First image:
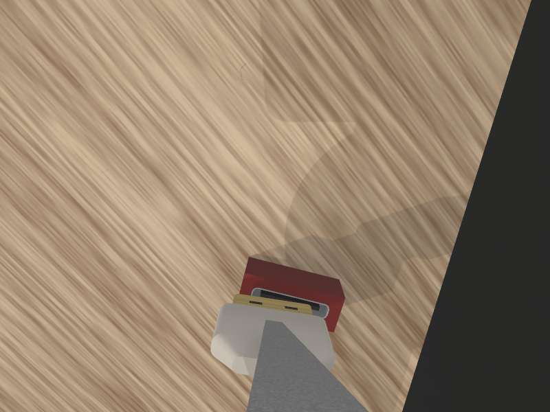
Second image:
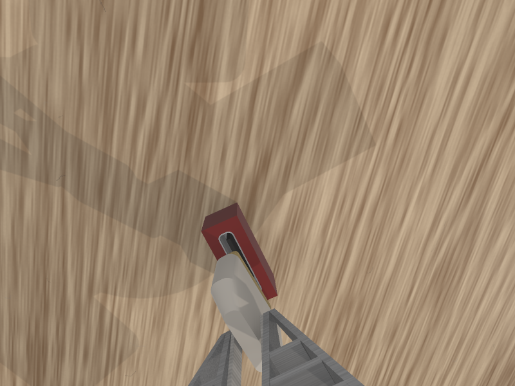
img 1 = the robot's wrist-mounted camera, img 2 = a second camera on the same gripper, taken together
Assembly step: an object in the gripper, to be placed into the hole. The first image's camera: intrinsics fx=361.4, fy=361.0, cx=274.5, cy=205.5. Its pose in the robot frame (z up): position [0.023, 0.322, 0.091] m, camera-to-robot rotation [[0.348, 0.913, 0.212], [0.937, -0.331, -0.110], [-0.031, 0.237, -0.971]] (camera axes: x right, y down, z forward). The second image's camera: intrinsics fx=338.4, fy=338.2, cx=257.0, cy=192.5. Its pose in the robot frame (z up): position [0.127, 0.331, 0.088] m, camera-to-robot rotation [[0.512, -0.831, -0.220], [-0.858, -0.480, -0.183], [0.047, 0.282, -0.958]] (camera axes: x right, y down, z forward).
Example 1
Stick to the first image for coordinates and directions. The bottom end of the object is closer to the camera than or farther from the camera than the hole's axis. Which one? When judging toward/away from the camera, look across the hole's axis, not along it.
closer
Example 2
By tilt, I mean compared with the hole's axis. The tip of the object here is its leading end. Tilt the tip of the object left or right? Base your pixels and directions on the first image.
Right
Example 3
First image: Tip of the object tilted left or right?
Left
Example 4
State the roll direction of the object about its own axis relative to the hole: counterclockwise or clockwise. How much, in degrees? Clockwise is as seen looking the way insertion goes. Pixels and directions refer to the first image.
counterclockwise, 4°
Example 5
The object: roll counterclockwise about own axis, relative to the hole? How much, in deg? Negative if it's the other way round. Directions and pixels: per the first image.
4
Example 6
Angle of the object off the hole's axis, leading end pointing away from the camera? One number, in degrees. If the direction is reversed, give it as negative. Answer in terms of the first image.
0
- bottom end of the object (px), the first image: (272, 304)
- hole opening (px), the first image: (289, 303)
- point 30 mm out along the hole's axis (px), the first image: (291, 364)
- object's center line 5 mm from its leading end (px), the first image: (272, 313)
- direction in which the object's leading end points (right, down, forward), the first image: [-0.02, -0.24, 0.97]
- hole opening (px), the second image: (240, 264)
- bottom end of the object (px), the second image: (249, 282)
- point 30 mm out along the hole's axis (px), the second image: (240, 321)
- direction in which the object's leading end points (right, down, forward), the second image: [-0.02, -0.24, 0.97]
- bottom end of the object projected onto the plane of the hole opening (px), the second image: (249, 277)
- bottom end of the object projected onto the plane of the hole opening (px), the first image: (272, 300)
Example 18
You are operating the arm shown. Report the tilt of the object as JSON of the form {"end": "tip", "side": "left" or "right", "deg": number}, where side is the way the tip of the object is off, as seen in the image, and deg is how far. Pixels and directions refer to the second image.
{"end": "tip", "side": "right", "deg": 2}
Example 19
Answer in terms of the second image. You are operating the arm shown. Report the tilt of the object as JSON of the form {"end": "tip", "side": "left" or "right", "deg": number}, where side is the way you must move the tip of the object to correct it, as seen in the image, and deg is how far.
{"end": "tip", "side": "left", "deg": 2}
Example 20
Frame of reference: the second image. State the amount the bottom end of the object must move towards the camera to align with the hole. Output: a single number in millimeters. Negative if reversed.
5.0
